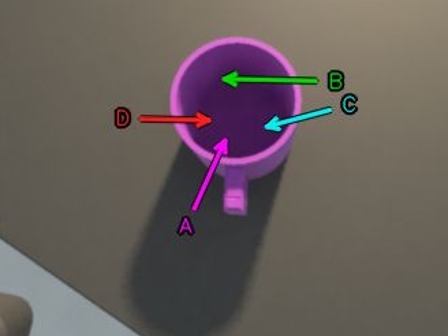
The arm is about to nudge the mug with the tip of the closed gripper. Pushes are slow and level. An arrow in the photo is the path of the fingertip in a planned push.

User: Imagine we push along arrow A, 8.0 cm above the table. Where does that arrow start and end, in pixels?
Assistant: From [194, 208] to [224, 140]

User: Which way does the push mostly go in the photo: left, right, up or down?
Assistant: up

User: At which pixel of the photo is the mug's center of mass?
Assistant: [239, 125]

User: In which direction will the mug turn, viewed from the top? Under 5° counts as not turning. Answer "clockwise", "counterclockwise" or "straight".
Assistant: straight
